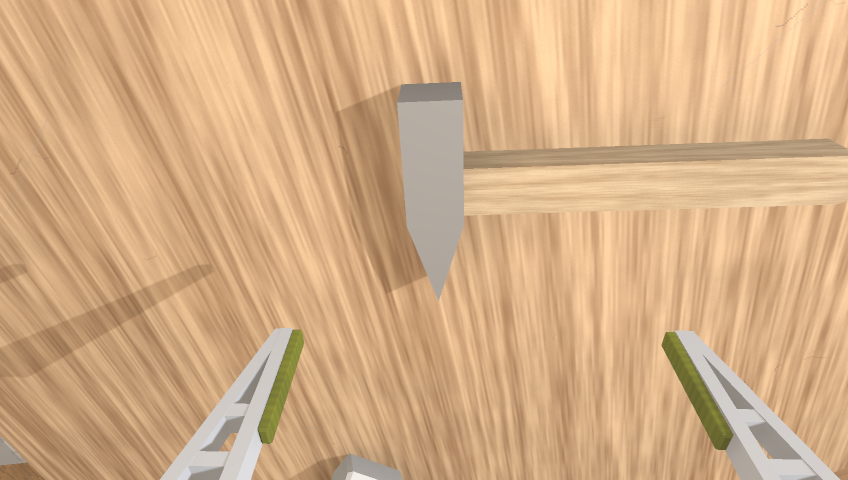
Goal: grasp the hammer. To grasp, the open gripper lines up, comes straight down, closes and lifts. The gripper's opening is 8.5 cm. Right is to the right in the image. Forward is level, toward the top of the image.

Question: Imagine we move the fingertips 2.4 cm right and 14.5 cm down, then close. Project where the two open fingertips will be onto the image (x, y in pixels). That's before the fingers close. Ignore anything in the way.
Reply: [421, 126] and [599, 125]

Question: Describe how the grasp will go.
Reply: A finger hits the hammer on the way in.
